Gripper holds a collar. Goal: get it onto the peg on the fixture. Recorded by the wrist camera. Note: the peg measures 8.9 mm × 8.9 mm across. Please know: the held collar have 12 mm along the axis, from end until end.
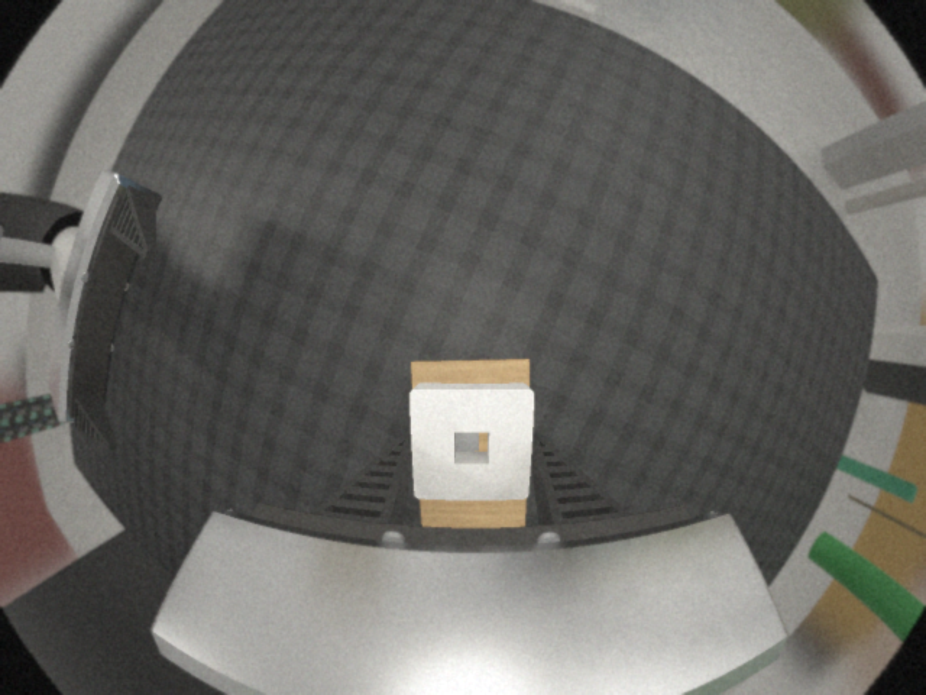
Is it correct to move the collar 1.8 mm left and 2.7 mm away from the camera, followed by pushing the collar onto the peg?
Yes. It's already straight, so go ahead.
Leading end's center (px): [471, 437]
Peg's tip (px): [466, 440]
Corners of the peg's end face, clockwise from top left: [454, 429], [478, 429], [478, 451], [455, 451]
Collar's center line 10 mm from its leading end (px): [471, 446]
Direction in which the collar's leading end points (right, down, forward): [0.03, -0.07, 1.00]
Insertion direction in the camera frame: [0.03, -0.07, 1.00]
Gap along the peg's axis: 3.4 mm
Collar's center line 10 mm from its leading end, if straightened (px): [471, 446]
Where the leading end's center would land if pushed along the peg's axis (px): [471, 434]
